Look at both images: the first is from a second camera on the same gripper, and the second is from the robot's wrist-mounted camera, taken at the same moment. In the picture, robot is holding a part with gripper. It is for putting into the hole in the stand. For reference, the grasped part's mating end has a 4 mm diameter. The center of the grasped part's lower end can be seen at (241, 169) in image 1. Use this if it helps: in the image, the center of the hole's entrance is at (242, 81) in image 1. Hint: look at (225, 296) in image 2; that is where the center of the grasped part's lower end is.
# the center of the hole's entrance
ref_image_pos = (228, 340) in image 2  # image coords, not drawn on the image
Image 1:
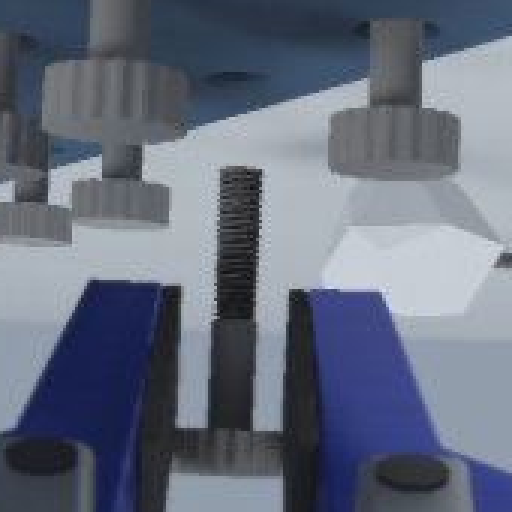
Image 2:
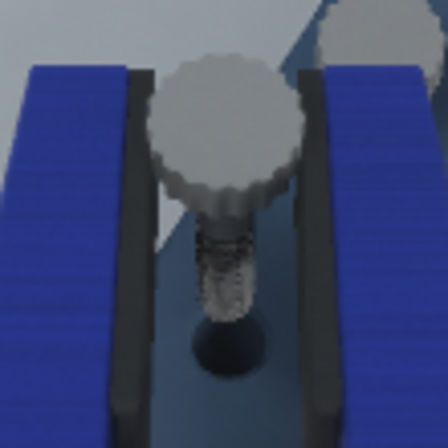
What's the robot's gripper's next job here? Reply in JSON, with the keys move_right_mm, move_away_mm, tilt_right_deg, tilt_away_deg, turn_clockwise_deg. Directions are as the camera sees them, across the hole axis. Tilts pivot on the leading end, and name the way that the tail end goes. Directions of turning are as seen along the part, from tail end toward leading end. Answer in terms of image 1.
{"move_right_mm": -0.3, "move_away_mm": -0.1, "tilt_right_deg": 0, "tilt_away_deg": 0, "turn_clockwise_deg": 0}

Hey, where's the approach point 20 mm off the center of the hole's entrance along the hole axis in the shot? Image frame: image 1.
(231, 314)

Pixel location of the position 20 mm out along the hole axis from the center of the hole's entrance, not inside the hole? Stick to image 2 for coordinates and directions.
(229, 220)

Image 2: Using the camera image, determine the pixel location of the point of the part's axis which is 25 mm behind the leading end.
(225, 126)

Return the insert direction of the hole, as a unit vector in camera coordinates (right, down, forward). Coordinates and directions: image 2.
[0.00, 0.54, 0.84]

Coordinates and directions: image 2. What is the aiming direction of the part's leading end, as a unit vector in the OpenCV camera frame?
[0.00, 0.54, 0.84]

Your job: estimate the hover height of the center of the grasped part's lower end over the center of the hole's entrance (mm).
7.7 mm

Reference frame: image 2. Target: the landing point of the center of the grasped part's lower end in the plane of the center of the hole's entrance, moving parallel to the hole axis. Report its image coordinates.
(225, 339)

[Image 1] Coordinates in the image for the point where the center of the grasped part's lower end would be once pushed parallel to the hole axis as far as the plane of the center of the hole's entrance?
(245, 81)
